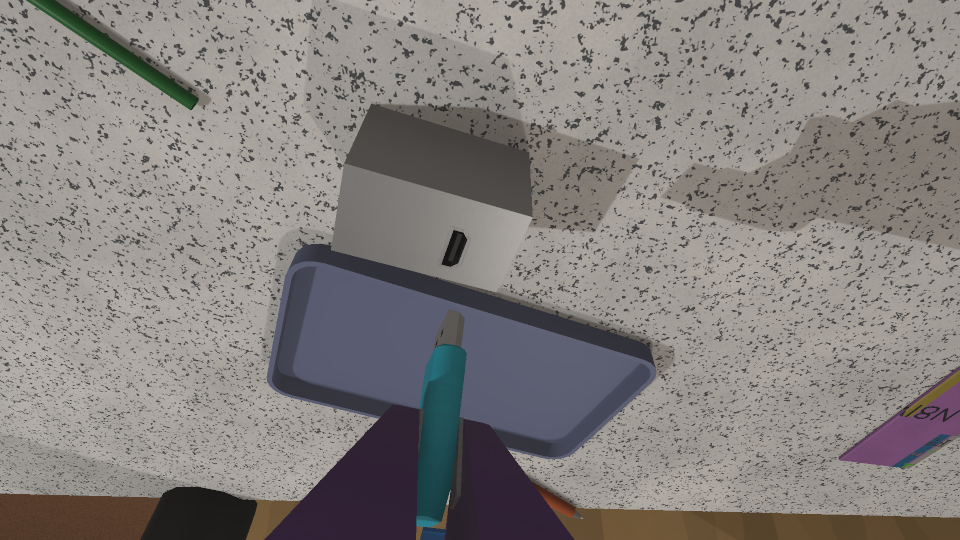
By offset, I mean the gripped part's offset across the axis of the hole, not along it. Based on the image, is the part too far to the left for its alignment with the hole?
No

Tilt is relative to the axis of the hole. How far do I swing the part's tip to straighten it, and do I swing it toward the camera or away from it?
12.5°, away from the camera

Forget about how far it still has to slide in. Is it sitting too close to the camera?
Yes

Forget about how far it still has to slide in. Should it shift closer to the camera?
No

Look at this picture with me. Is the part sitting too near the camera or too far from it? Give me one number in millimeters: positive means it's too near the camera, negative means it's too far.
+6.1 mm
